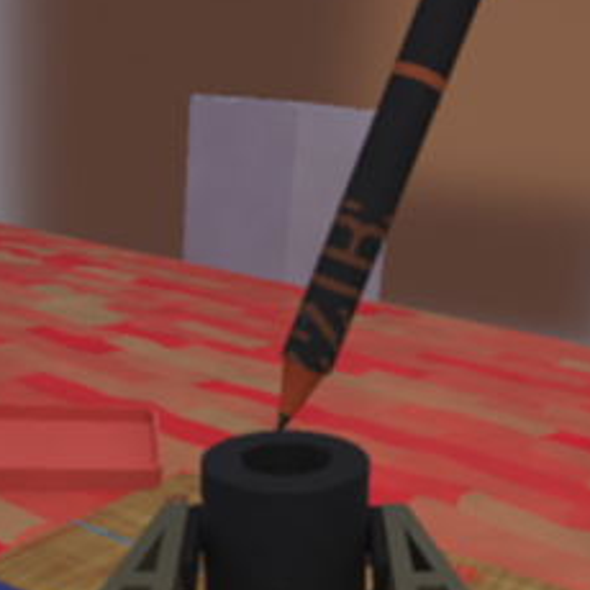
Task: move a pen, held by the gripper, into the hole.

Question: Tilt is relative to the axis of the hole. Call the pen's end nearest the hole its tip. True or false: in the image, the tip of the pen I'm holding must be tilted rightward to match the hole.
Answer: True

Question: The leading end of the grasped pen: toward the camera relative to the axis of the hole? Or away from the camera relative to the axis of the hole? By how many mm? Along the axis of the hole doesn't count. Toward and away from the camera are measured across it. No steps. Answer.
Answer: 1.7 mm toward

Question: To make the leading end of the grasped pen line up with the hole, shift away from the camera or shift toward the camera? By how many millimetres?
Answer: 1.7 mm away

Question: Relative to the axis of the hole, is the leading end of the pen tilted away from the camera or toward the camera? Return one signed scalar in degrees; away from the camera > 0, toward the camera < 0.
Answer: -8.0
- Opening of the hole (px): (285, 457)
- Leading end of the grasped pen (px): (279, 429)
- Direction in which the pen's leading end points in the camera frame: [-0.36, 0.92, 0.16]
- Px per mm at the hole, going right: 5.6
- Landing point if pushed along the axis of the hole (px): (279, 460)
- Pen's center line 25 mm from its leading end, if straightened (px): (279, 287)
